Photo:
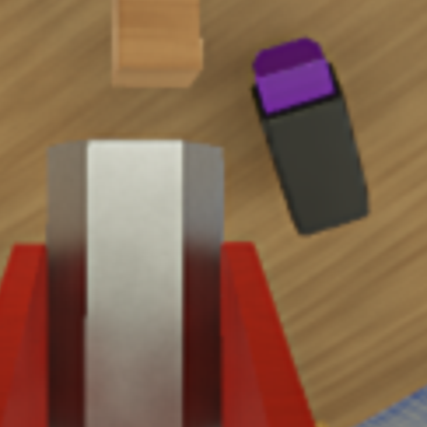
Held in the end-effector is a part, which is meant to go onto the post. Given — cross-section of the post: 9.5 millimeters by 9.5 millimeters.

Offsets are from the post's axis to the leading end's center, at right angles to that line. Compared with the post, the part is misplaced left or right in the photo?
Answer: Left
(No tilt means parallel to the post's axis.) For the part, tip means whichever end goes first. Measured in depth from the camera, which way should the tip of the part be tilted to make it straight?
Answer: Away from the camera
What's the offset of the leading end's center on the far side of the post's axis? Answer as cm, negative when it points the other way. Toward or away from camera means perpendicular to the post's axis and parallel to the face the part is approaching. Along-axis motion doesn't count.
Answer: -0.39
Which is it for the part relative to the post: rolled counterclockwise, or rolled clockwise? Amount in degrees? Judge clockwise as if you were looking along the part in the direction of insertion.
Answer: counterclockwise, 7°
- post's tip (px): (155,78)
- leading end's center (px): (135,145)
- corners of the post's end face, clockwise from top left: (119,67), (202,68), (188,88), (111,86)
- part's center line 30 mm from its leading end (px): (134,408)
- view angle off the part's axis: 85°
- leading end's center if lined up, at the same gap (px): (156,151)
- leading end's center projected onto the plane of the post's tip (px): (135,70)
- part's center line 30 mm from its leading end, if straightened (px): (136,410)
